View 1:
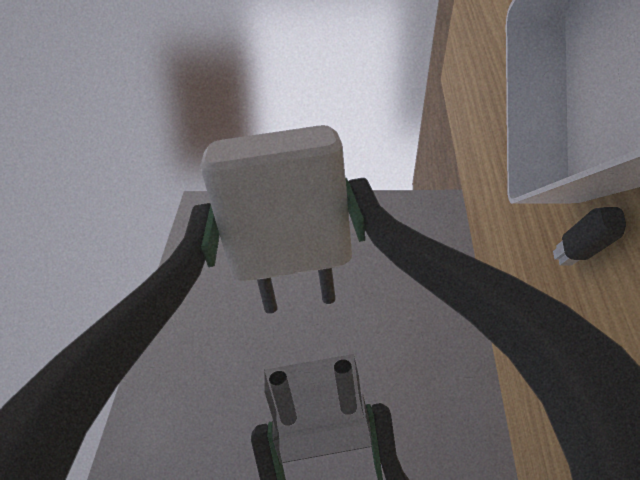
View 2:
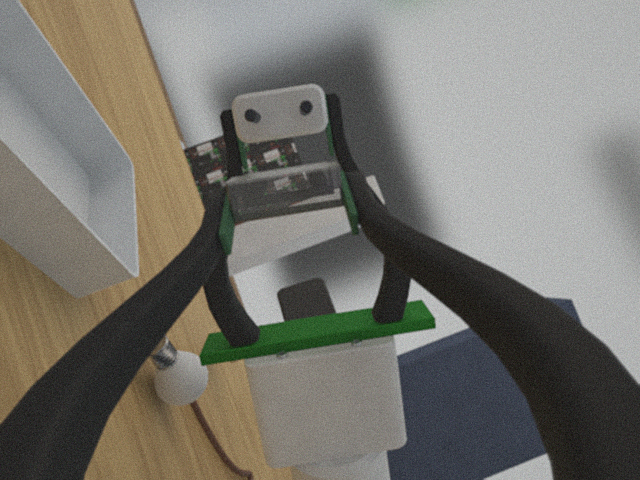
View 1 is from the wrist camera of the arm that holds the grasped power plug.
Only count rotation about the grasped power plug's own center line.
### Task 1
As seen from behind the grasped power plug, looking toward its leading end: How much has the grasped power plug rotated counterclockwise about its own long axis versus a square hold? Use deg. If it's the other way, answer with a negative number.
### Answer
0.0
